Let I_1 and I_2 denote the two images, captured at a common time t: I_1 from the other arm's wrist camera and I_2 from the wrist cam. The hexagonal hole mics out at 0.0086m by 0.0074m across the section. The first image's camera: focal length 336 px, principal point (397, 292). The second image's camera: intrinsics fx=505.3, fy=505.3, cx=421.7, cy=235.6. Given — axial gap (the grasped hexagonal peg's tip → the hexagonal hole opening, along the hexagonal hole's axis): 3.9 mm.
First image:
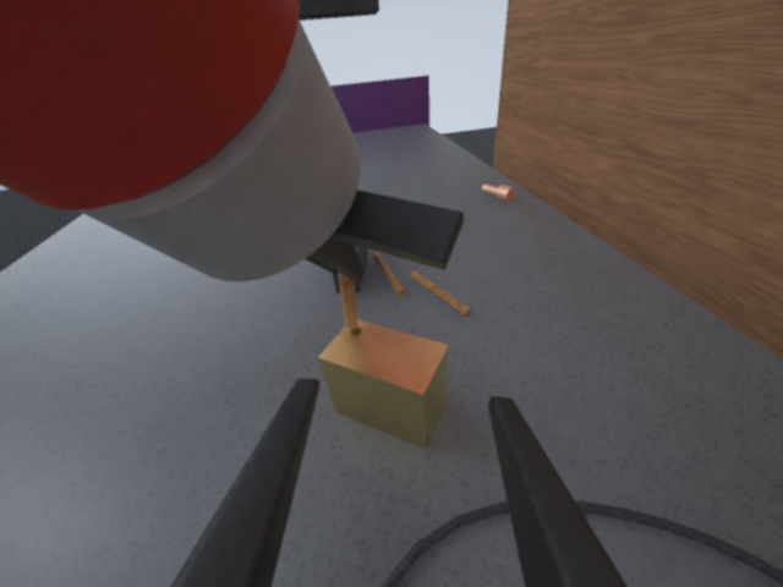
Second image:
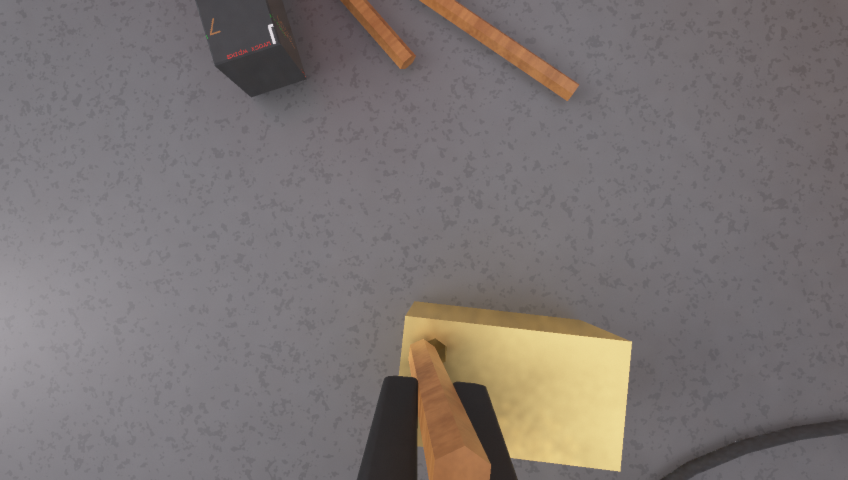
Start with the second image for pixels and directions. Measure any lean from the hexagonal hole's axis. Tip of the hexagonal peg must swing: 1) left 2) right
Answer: 2

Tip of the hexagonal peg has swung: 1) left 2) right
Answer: 1

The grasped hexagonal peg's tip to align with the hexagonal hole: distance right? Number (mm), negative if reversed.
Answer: 3.3

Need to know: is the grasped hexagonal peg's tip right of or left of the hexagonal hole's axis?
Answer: Left

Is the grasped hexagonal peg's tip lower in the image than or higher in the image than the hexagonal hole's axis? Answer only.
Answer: Higher

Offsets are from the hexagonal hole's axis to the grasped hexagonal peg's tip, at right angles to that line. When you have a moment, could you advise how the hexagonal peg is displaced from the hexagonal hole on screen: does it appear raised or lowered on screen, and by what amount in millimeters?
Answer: Raised, 0.6 mm

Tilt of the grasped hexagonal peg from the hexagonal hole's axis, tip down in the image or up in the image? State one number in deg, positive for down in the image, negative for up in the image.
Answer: -1
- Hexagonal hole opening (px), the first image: (356, 331)
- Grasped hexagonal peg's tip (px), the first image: (351, 325)
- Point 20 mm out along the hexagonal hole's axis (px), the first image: (351, 306)
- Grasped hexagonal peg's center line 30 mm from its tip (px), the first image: (347, 286)
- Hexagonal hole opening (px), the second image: (433, 352)
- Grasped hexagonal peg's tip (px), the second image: (421, 353)
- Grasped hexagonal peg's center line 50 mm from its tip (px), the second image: (438, 406)
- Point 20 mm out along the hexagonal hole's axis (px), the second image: (432, 367)
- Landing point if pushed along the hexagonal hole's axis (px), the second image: (422, 350)
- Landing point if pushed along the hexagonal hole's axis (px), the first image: (352, 329)
